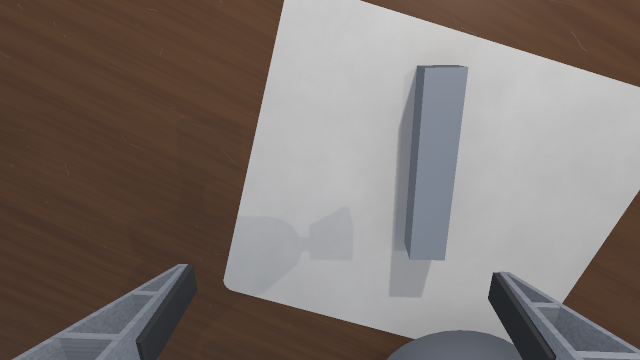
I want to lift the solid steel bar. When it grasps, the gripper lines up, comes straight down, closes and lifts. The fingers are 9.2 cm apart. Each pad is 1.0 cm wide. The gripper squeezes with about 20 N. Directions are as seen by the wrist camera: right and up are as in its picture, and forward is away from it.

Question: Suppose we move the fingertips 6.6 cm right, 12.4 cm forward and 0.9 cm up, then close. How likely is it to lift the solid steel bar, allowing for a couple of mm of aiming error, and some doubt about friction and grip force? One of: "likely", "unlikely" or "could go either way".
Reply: likely

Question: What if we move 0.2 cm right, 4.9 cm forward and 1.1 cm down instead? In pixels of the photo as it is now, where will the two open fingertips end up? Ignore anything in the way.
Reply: [237, 272] and [439, 277]

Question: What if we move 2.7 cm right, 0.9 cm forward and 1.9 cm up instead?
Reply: [282, 216] and [556, 221]

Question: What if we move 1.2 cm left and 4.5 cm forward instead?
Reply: [203, 249] and [411, 254]

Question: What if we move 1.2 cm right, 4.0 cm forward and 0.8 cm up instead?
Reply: [255, 233] and [471, 237]

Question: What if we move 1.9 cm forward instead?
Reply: [213, 263] and [464, 269]

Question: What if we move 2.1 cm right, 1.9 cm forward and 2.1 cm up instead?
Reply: [271, 207] and [524, 211]

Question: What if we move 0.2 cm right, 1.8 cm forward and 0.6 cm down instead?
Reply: [218, 280] and [470, 287]
